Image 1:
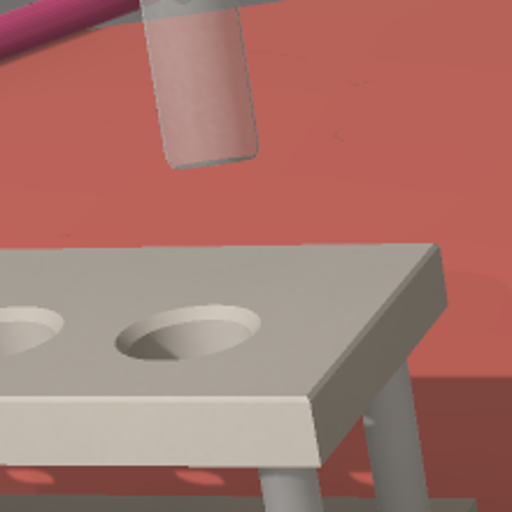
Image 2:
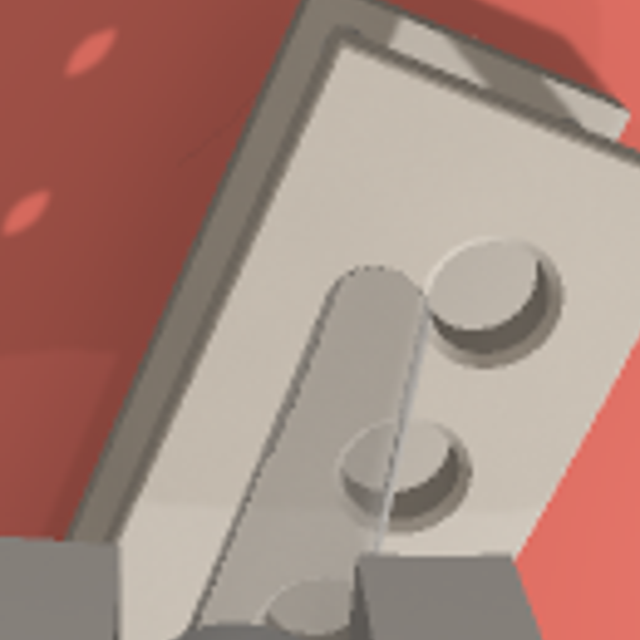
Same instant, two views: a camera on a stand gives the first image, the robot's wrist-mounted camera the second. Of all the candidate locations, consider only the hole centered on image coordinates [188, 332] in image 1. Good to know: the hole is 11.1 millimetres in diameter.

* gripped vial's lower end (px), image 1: (214, 162)
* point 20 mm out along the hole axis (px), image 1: (147, 114)
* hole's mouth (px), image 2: (491, 303)
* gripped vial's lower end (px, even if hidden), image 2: (378, 311)
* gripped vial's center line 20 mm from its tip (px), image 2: (341, 428)
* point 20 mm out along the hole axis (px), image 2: (541, 408)
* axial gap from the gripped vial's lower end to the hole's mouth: 11 mm
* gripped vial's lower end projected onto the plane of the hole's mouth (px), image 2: (363, 257)
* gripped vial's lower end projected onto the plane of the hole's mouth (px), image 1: (235, 281)
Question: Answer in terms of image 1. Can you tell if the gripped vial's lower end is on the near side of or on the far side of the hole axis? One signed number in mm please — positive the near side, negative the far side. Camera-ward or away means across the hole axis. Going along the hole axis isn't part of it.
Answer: -11
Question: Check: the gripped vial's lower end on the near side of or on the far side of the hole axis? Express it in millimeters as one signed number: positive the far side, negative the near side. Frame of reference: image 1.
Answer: 11
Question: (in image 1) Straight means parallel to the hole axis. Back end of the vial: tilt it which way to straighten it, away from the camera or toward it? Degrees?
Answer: Toward the camera, 13°
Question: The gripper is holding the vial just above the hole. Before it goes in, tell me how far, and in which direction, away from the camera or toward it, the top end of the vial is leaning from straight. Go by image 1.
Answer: 13 degrees, away from the camera
